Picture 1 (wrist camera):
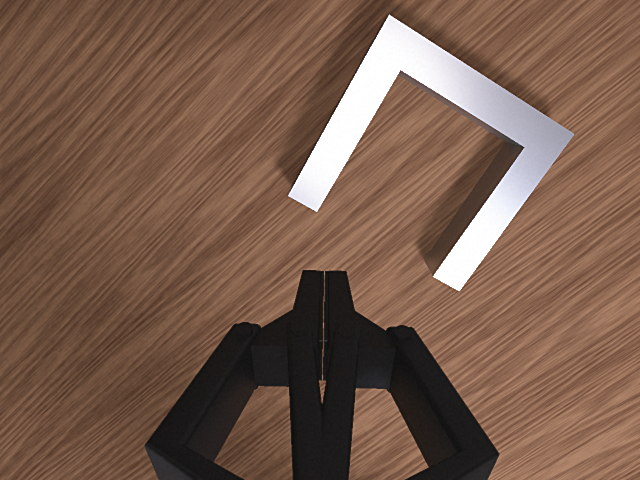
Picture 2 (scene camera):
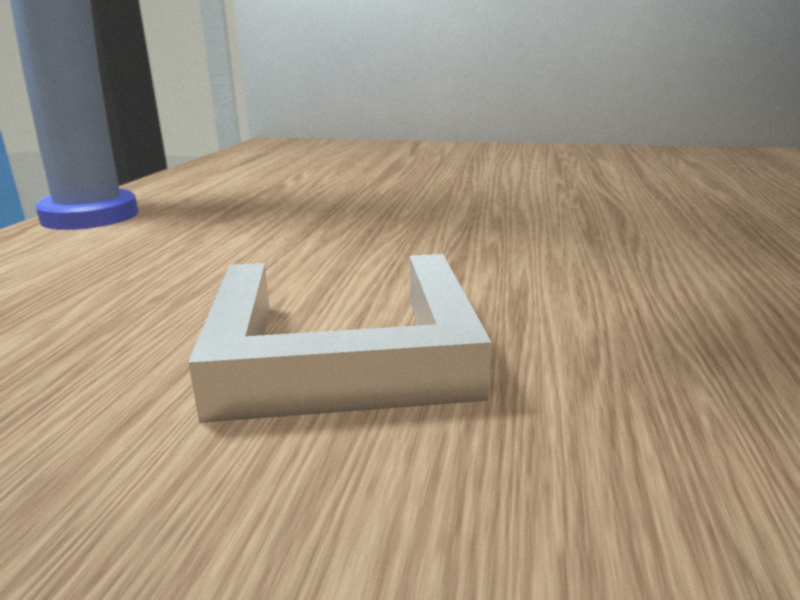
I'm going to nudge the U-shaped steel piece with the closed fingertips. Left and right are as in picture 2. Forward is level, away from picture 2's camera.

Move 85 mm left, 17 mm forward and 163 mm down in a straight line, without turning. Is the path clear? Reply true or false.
true
